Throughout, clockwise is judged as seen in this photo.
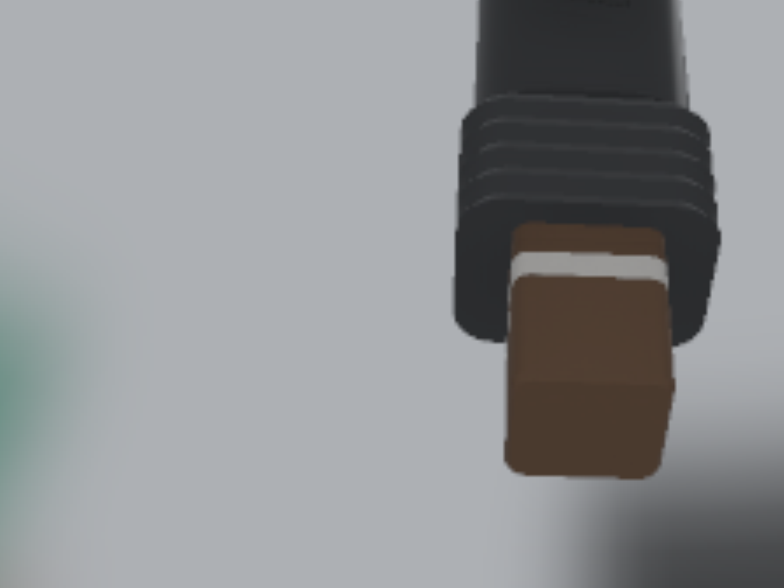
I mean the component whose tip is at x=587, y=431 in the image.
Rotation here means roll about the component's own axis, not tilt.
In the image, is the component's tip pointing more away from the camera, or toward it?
Toward
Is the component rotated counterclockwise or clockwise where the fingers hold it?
Counterclockwise
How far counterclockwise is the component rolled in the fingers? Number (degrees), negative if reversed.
6.1
